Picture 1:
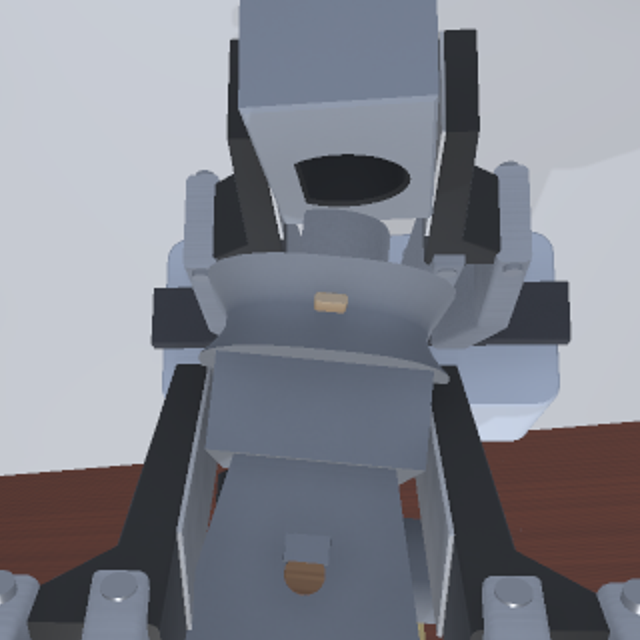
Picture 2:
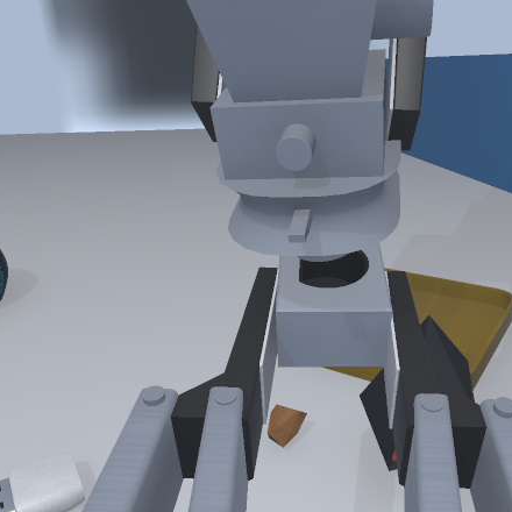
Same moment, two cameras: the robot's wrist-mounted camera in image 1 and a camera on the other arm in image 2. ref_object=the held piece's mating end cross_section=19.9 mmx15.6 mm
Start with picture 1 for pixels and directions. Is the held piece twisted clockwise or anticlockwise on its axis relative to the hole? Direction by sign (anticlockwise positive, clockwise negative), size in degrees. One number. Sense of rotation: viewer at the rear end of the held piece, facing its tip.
-7
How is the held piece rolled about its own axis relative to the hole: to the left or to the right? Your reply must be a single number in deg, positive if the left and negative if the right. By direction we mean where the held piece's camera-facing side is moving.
-7
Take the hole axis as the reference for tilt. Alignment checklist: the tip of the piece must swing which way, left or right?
left
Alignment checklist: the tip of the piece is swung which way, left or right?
right
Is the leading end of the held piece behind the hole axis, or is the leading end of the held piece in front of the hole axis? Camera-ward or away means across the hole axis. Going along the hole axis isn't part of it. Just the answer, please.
Behind
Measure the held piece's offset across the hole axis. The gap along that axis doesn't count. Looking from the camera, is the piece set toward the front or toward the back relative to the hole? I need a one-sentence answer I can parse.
It is set toward the back.
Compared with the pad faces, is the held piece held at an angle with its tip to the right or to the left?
Right
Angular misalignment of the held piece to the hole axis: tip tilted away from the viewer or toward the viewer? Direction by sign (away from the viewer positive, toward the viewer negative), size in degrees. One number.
0
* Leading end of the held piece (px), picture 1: [335, 228]
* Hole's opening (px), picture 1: [342, 182]
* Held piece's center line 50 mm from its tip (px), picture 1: [308, 505]
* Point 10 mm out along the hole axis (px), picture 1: [343, 236]
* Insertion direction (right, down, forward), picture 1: [0.01, -0.99, 0.13]
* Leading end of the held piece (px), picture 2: [322, 241]
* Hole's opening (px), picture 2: [326, 262]
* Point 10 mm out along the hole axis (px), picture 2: [327, 231]
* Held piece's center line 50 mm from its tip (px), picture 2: [303, 44]
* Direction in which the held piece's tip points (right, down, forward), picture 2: [0.08, 0.78, 0.62]
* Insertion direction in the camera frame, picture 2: [-0.02, 0.78, 0.62]
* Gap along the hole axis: 7.9 mm
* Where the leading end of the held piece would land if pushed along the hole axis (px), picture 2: [321, 265]
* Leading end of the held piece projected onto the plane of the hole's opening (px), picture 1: [335, 186]
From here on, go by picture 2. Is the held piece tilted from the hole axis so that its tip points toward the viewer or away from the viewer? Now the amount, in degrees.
0°
